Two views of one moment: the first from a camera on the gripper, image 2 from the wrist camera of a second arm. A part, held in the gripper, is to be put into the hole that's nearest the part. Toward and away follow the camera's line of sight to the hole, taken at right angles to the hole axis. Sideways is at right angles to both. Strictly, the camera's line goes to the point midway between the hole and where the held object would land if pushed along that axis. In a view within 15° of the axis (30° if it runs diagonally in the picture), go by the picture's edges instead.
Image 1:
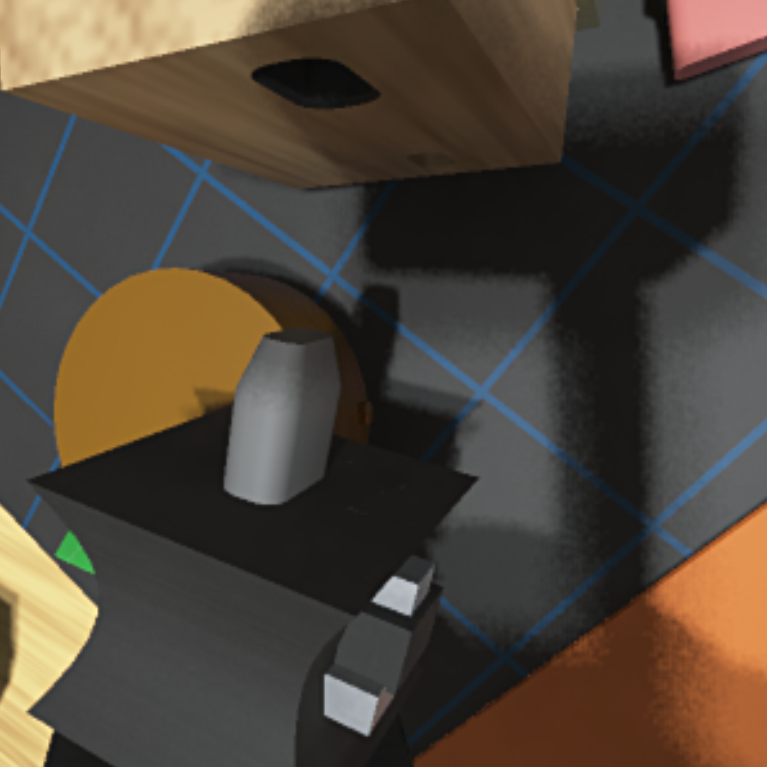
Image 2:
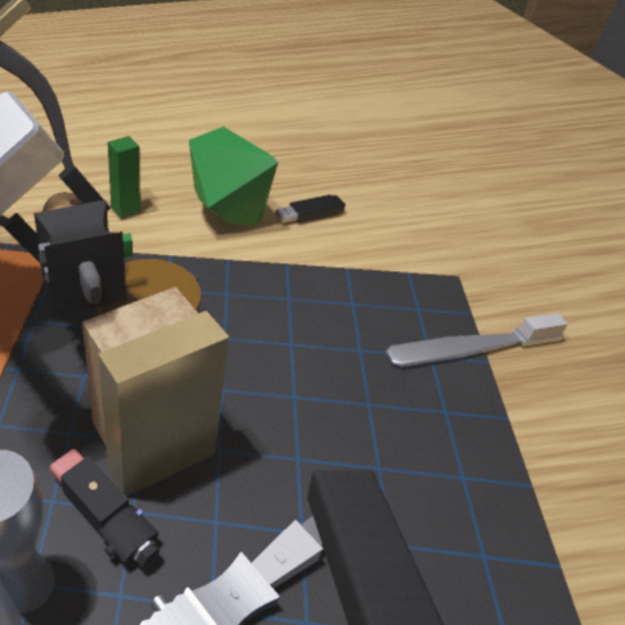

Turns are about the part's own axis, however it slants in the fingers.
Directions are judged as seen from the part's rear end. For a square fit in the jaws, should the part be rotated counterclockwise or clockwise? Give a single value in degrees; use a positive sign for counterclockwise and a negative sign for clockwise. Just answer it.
-32
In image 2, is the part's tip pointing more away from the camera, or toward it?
Toward
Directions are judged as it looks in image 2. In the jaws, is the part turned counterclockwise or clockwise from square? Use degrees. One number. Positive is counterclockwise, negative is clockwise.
-32
